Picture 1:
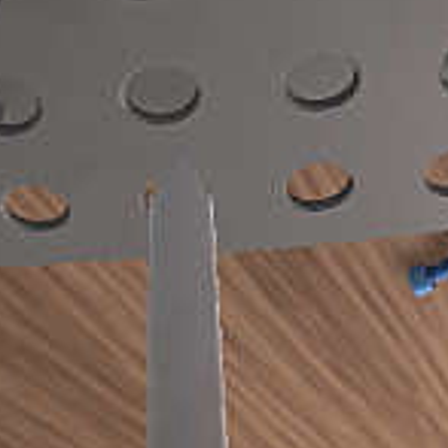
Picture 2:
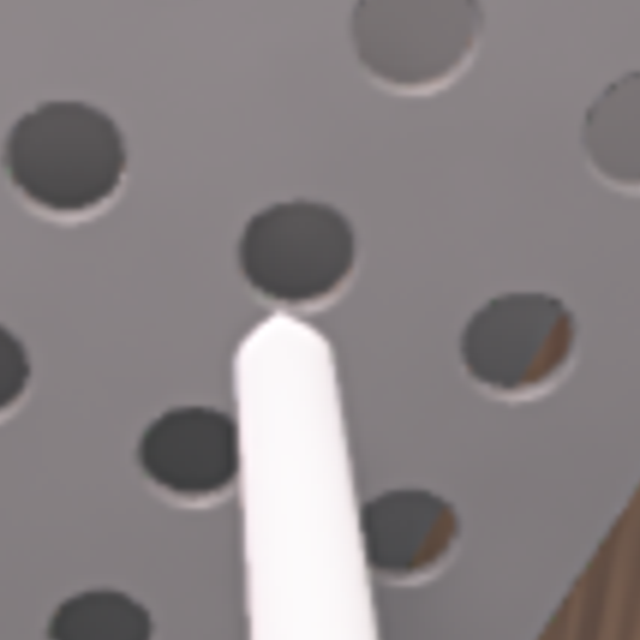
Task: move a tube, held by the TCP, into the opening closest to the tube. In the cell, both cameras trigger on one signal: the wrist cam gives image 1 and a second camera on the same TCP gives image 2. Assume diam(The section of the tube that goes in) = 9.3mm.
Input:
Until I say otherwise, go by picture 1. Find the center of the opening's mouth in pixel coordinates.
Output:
[159, 96]
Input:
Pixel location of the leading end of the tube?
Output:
[179, 164]
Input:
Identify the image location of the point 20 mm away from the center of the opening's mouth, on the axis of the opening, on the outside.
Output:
[160, 182]
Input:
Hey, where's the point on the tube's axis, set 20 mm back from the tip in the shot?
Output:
[182, 263]
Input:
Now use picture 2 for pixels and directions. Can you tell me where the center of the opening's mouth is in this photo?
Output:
[298, 257]
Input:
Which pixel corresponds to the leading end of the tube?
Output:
[280, 325]
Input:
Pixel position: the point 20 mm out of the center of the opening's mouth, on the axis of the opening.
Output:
[316, 337]
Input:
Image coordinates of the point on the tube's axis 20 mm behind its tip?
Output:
[291, 430]
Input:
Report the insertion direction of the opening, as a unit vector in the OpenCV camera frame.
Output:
[0.00, -0.44, 0.90]
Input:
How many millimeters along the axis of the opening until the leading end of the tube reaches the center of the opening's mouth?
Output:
17.6 mm
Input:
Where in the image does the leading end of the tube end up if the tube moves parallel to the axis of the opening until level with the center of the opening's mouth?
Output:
[267, 256]
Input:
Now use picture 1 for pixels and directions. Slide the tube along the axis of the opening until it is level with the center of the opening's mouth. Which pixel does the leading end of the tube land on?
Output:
[177, 89]
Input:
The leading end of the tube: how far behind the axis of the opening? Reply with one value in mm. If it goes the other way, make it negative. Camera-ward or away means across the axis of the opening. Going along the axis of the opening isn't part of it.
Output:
-1.5
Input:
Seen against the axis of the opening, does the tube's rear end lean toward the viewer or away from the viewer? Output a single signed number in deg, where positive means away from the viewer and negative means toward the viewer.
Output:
-3
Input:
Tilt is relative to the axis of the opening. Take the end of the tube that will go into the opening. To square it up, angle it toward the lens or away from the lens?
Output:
Toward the lens
